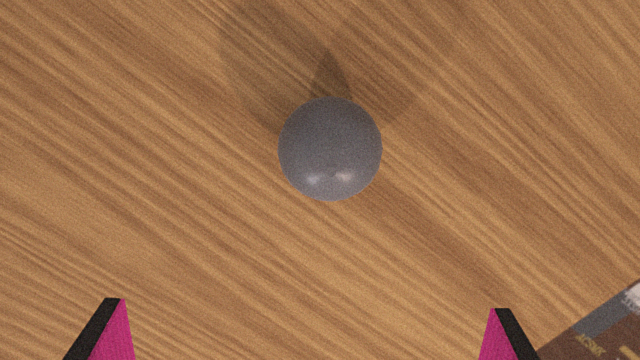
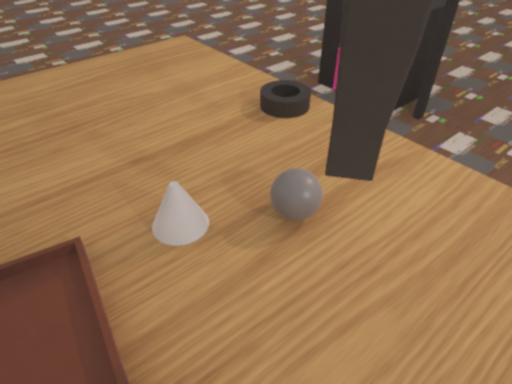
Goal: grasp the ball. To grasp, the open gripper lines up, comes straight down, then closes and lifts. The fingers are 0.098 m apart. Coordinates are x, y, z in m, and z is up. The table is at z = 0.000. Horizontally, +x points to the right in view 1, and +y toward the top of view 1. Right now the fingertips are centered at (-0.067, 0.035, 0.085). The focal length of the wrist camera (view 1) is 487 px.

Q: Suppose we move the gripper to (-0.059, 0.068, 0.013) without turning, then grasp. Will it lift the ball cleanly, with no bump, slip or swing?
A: Yes

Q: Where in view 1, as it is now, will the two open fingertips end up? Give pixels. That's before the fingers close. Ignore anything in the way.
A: (204, 129) and (461, 137)

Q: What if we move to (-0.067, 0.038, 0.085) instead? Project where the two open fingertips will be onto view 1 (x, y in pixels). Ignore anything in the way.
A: (129, 323) and (483, 332)

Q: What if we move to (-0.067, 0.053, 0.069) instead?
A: (139, 245) and (475, 255)

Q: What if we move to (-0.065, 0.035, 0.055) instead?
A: (168, 267) and (462, 275)

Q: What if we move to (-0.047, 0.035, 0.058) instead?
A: (222, 272) and (520, 280)
